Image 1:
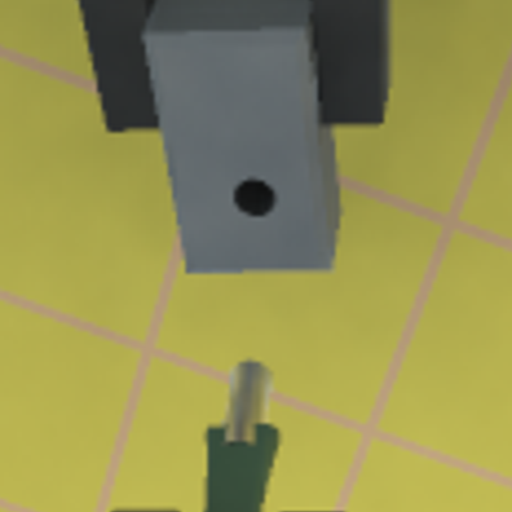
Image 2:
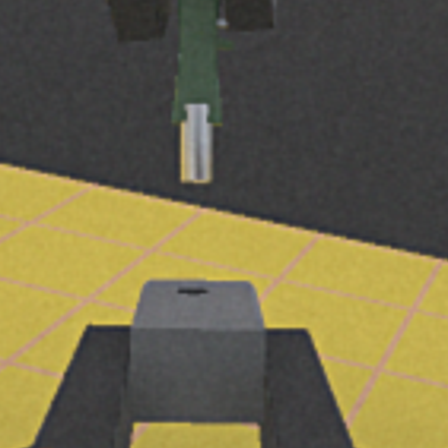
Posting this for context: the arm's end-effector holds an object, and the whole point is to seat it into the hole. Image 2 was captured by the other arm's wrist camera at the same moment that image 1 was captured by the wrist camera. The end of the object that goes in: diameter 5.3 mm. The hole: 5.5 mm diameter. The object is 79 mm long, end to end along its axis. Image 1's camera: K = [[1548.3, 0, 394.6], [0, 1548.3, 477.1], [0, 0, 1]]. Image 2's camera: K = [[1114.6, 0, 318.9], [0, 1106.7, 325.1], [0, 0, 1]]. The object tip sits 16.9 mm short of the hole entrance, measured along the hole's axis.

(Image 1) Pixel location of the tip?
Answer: (251, 373)
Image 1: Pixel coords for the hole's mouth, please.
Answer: (254, 198)
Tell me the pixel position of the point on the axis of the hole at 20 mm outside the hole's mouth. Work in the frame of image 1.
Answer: (233, 288)
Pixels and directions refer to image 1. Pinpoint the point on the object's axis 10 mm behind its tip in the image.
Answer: (243, 434)
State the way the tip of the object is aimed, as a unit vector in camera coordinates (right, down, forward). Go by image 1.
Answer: [0.04, -0.79, 0.62]
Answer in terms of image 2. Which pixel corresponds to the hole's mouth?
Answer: (192, 291)
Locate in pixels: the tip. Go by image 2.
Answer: (196, 181)
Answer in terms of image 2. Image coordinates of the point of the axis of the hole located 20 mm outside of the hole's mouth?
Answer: (195, 170)
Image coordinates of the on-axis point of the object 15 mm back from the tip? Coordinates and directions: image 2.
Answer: (197, 95)
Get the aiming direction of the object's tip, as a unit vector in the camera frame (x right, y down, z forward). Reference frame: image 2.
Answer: [-0.02, 1.00, 0.05]
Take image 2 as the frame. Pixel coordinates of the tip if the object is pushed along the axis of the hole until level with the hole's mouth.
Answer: (194, 275)
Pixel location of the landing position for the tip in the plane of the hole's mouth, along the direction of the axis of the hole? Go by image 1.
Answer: (267, 296)
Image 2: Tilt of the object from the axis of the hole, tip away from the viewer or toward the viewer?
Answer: Toward
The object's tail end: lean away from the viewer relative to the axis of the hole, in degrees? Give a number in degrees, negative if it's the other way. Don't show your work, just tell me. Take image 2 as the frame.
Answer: 10
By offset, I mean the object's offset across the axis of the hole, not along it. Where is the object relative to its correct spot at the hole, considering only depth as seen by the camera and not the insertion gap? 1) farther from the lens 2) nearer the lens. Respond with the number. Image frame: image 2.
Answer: 1
